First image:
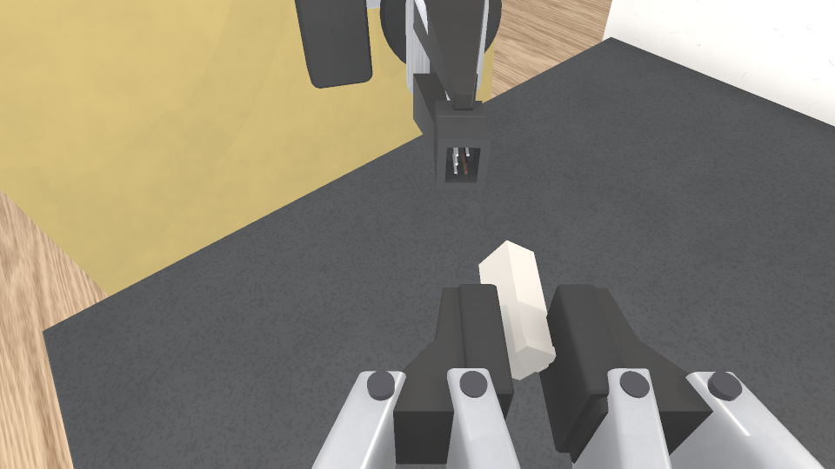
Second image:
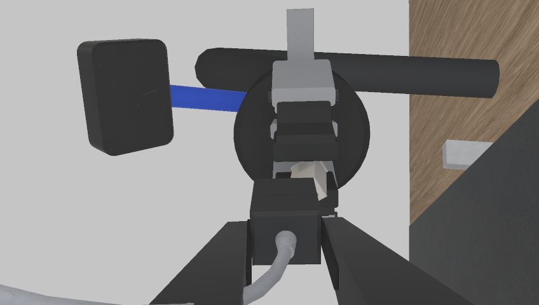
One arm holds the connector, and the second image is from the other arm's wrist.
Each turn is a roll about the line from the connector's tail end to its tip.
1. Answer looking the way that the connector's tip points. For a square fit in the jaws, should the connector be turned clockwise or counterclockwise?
Counterclockwise
